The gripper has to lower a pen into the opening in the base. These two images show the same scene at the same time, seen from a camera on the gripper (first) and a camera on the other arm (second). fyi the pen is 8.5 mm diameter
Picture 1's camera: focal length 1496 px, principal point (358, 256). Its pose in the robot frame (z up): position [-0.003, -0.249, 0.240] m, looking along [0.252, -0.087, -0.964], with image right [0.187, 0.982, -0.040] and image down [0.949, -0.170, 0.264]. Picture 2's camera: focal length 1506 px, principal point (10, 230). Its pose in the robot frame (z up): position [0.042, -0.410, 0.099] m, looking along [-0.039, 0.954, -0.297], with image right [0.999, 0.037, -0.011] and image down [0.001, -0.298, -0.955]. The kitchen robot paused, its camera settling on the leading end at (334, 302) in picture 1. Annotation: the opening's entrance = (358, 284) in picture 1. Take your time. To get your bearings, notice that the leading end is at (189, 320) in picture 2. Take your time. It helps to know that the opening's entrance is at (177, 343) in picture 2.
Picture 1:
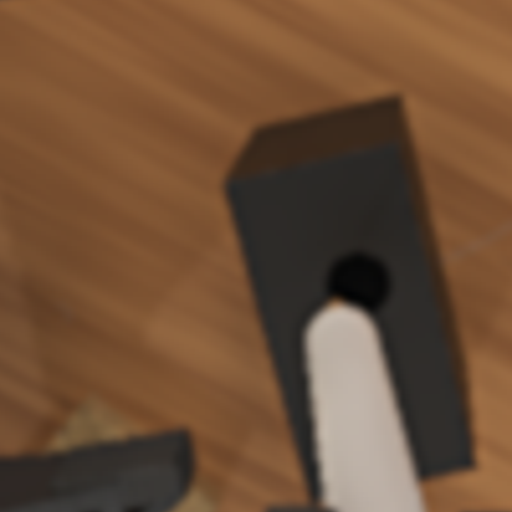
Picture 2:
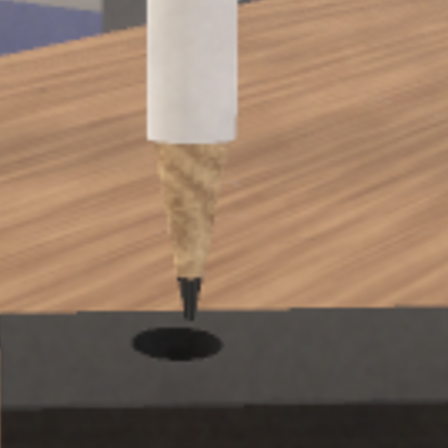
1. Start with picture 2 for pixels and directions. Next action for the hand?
Tilt the pen's back end 6° nearer to the camera, pivoting on its leading end. Shift the pen 1 mm to the left and 3 mm further from the camera. Then push it straight in.
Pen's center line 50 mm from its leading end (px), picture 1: (359, 431)
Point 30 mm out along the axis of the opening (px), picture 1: (348, 355)
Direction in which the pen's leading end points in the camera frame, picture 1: [-0.07, -0.24, 0.97]
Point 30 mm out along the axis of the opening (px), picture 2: (184, 49)
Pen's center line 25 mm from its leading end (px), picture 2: (191, 65)
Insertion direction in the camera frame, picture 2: [0.01, 0.95, 0.30]
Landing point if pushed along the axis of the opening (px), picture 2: (188, 356)
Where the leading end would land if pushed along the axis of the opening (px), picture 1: (335, 294)

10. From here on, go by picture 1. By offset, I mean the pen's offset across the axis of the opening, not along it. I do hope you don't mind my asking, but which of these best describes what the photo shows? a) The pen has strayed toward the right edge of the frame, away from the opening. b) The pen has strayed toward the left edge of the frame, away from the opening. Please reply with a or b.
b

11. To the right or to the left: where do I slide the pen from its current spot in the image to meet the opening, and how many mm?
To the right, 3 mm
